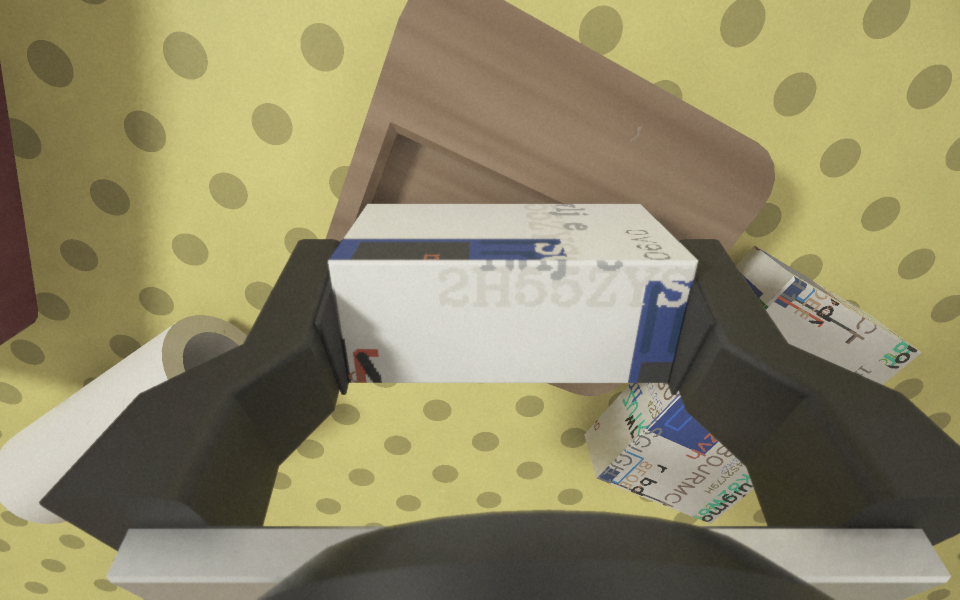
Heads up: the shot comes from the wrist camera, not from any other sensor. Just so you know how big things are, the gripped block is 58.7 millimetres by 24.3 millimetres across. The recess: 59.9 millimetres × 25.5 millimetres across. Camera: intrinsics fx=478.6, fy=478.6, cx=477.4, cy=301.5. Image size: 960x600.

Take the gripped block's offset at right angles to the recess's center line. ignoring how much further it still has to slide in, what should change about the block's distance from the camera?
make it closer
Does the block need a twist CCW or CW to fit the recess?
It needs a 25.1° twist CW.
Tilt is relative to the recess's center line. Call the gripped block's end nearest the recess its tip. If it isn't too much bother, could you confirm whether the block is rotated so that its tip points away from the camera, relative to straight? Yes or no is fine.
Yes
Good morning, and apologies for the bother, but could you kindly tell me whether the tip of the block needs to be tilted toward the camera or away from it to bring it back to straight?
Toward
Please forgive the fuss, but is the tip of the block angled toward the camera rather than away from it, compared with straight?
No
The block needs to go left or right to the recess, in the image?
Left
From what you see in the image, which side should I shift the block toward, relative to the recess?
The left
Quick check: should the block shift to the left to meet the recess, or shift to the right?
It should shift to the left.
